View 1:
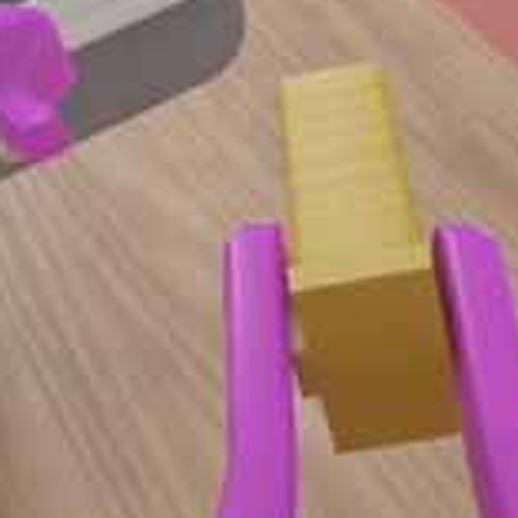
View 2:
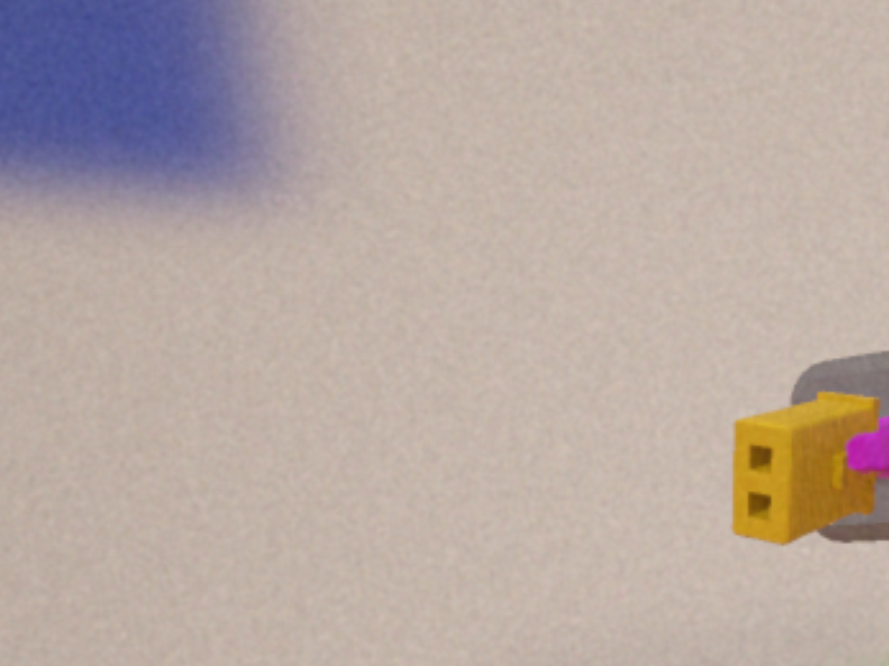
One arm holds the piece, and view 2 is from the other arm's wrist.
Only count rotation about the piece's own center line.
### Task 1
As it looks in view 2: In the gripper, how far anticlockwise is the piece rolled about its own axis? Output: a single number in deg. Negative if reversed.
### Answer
-14
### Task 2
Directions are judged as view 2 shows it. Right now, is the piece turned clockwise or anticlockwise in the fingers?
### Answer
clockwise
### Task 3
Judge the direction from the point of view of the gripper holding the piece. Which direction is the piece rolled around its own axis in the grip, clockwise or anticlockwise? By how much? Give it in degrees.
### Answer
14° anticlockwise
